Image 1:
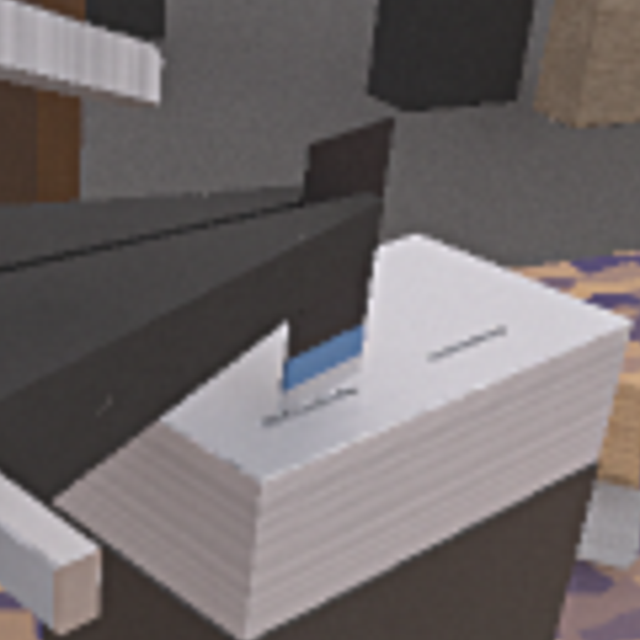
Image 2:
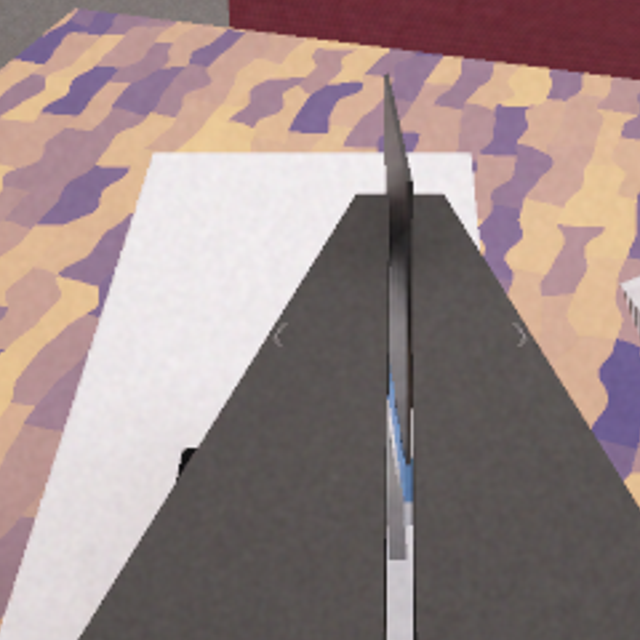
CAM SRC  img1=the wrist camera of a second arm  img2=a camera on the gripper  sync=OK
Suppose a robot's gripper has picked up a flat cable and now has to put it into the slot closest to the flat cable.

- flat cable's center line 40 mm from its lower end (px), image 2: (397, 191)
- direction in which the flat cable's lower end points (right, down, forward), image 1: [-0.03, 0.86, 0.51]
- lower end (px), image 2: (397, 457)
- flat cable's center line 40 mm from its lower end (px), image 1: (347, 178)
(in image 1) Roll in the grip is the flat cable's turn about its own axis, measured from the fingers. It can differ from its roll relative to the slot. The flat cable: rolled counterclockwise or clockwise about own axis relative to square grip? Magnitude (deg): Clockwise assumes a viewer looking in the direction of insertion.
counterclockwise, 6.2 deg
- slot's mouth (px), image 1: (309, 406)
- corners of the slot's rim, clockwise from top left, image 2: (389, 418), (405, 418), (406, 557), (388, 557)
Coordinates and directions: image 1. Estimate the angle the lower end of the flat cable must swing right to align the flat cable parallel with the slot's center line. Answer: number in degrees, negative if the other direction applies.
0.0
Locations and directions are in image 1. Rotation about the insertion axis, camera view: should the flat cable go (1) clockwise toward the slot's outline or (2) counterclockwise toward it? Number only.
1
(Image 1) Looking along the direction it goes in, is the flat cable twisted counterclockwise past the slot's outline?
Yes.
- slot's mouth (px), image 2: (397, 483)
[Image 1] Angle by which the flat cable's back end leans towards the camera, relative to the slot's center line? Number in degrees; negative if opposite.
0.0
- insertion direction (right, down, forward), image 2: [0.00, 0.82, 0.57]
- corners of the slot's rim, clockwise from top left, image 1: (257, 423), (350, 385), (359, 390), (266, 427)
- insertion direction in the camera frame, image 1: [-0.03, 0.86, 0.51]
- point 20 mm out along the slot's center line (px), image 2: (397, 362)
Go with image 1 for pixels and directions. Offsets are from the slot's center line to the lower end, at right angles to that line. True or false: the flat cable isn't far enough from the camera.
False
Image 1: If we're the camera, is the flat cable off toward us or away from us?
away from us
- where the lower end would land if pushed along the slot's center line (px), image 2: (397, 471)
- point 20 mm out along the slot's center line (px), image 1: (322, 305)
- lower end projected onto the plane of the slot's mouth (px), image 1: (318, 403)
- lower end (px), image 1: (319, 391)
